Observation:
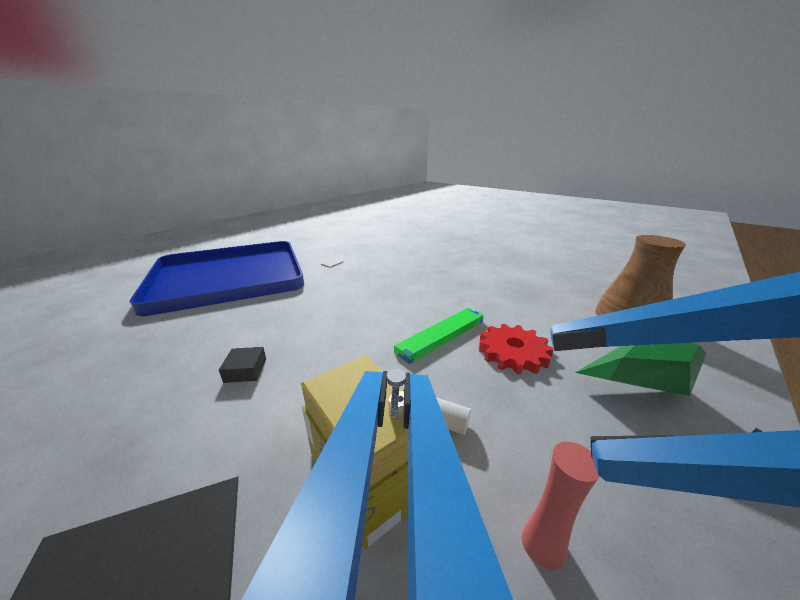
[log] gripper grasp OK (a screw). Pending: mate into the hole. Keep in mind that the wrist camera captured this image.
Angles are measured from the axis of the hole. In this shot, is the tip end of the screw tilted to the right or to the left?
It's tilted to the left.
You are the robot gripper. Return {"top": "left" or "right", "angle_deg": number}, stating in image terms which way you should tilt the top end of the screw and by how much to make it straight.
{"top": "left", "angle_deg": 3}
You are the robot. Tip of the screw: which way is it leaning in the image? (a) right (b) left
b
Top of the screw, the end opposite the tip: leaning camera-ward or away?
Camera-ward
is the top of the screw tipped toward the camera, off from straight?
yes
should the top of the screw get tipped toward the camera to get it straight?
no
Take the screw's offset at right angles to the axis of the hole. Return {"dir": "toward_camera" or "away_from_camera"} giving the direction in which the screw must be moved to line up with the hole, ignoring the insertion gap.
{"dir": "away_from_camera"}
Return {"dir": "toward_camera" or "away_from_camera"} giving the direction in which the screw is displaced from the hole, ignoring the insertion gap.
{"dir": "toward_camera"}
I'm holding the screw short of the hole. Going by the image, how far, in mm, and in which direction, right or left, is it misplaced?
2.5 mm, left
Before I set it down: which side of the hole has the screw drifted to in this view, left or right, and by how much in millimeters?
Left, 2.5 millimeters
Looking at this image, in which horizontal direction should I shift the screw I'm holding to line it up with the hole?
To the right.
